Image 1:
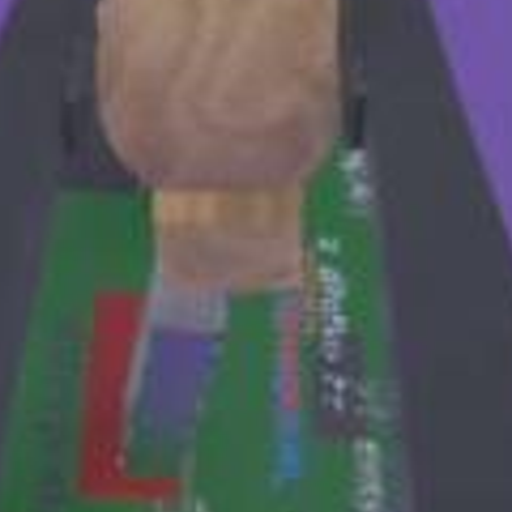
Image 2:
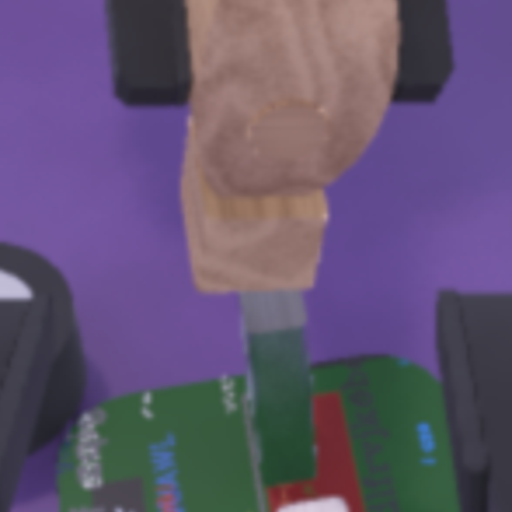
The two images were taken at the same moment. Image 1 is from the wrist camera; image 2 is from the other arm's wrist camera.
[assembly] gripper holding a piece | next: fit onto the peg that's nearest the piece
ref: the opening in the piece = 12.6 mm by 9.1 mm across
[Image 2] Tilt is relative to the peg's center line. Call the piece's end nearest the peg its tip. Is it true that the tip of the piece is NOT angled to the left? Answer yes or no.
no
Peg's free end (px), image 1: (192,284)
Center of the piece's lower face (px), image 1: (232,217)
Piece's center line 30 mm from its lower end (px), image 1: (224,46)
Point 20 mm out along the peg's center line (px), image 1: (217,184)
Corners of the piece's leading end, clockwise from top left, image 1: (168,148), (298,146), (300,291), (159,294)
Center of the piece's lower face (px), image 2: (245,237)
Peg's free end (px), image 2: (270,295)
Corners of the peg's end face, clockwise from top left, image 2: (234,267), (294,258), (308,325), (246,335)
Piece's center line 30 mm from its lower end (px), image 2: (273,64)
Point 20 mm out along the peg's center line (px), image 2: (261,195)
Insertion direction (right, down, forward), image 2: [0.03, 0.74, 0.67]
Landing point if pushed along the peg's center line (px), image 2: (252,302)
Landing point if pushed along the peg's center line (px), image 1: (214,281)
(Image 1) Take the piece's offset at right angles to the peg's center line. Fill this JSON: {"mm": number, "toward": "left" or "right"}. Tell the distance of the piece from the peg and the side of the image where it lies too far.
{"mm": 2.5, "toward": "right"}
